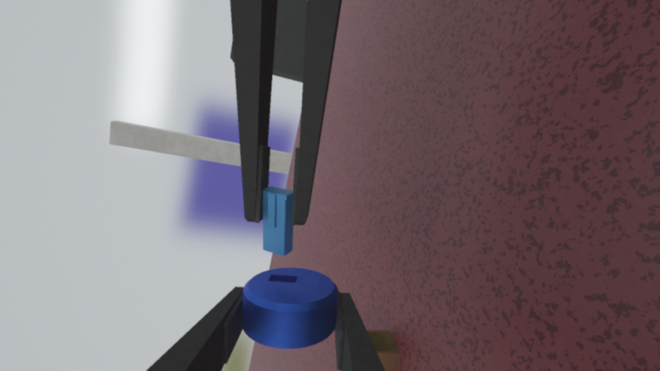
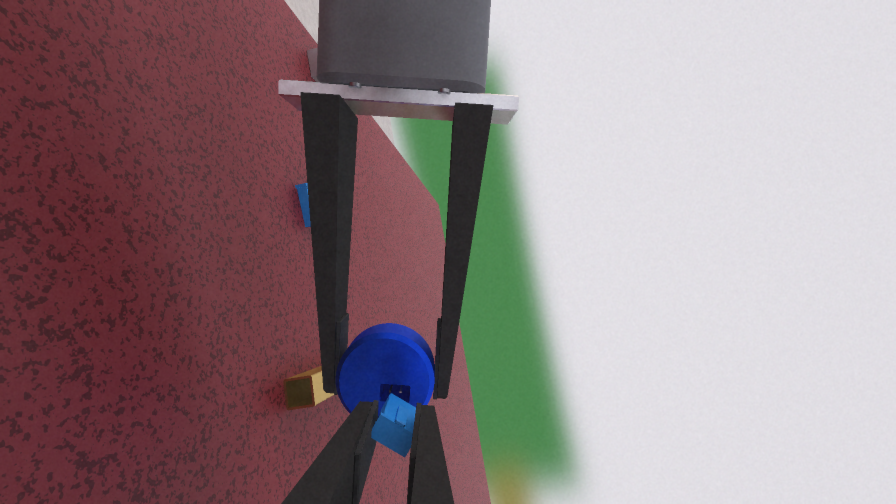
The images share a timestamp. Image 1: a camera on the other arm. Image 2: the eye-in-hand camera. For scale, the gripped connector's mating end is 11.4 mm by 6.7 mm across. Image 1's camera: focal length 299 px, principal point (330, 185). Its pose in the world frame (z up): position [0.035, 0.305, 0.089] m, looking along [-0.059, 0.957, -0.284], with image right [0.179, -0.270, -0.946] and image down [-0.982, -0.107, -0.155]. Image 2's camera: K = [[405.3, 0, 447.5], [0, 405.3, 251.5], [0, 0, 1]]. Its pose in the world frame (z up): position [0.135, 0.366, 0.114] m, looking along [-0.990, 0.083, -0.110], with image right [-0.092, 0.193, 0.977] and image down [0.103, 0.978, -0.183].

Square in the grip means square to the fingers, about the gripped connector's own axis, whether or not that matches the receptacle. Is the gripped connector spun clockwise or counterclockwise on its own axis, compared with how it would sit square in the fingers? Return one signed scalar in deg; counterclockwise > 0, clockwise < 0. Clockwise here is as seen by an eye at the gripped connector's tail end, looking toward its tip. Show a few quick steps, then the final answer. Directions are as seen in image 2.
Across its tip, its midline runs from (386, 400) to (412, 416)
Square in the fingers, that would run from (383, 407) to (415, 409)
So it's rolled about 27° clockwise
Answer: -27

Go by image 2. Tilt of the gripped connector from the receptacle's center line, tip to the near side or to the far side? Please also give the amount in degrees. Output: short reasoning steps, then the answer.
If it were straight, the gripped connector would be seen about 26° from end-on
It's seen about 17° from end-on
Its tail end leans 26 - 17 = 9° to the near side, so its tip points to the far side
Answer: far side, 9°

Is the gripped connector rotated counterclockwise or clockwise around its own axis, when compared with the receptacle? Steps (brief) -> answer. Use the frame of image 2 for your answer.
Across its tip, its midline runs from (386, 400) to (412, 416)
Matched to the receptacle, that would run from (383, 407) to (415, 409)
So it's rolled about 27° clockwise
Answer: clockwise

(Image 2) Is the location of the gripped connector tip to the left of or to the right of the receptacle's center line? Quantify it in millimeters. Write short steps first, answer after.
Tip at (399, 408), receptacle at (394, 393)
Gap along the axis ≈ 12.3 mm
Pushed straight in, it lands at (402, 394)
Its miss has a component of 7.6 px right
Scale that way ≈ 2.53 px/mm
Offset = 7.6 / 2.53 = 3.0 mm
Answer: right, 3.0 mm

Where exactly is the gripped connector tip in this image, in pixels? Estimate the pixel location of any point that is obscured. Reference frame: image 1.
(277, 250)

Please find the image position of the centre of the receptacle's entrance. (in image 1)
(283, 278)

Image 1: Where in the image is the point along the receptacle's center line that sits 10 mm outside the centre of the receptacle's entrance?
(284, 256)

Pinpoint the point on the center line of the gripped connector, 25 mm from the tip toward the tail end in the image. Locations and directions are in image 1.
(278, 194)

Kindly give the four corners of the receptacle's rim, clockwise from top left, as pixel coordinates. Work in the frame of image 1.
(271, 274), (297, 276), (296, 282), (267, 281)

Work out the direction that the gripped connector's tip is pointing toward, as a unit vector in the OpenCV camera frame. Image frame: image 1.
[-0.06, 0.97, 0.25]

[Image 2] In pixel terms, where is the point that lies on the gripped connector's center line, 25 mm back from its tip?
(393, 433)

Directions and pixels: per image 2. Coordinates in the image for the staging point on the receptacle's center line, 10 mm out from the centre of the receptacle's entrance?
(391, 405)

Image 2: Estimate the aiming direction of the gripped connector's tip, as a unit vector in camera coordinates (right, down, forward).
[-0.04, 0.08, 1.00]

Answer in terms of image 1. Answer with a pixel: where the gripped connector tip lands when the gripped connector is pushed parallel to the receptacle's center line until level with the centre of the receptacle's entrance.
(276, 278)
